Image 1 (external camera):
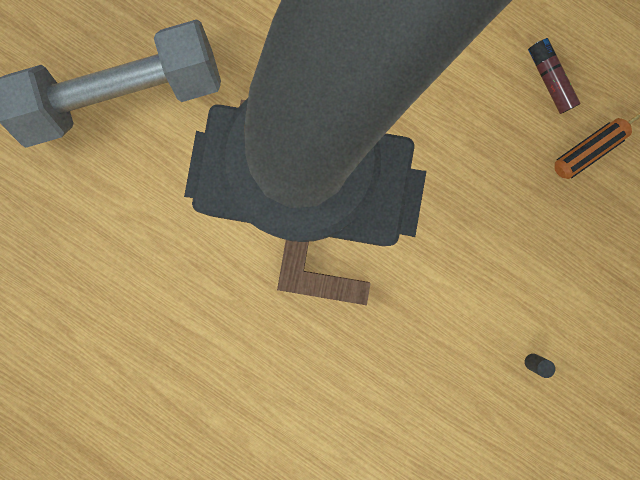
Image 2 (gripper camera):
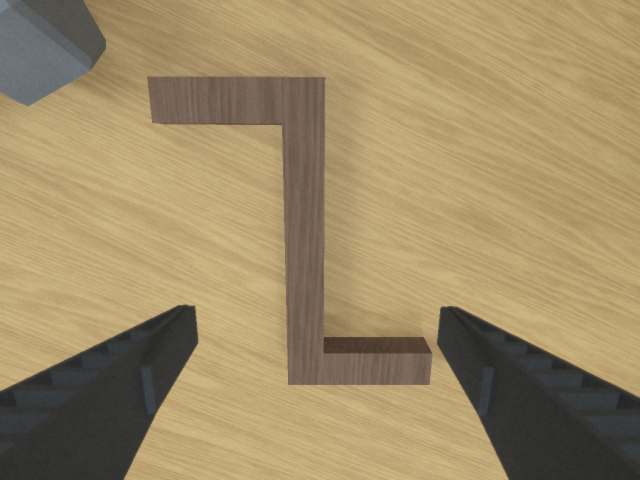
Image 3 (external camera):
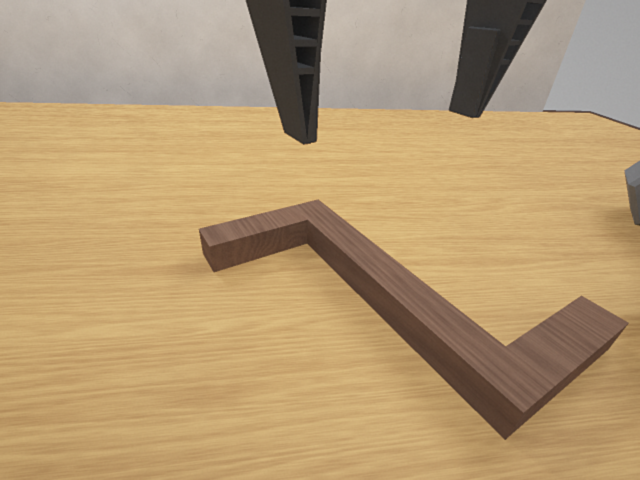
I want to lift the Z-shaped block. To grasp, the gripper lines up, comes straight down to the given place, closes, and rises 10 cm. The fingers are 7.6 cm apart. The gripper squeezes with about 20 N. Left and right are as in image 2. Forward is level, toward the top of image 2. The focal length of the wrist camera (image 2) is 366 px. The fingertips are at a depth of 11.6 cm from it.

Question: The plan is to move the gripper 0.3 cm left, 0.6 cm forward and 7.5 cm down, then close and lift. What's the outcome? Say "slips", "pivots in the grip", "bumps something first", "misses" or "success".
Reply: success

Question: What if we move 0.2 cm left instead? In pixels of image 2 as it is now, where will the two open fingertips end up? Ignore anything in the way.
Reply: [191, 323] and [432, 325]

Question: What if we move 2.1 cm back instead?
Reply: [203, 380] and [432, 381]
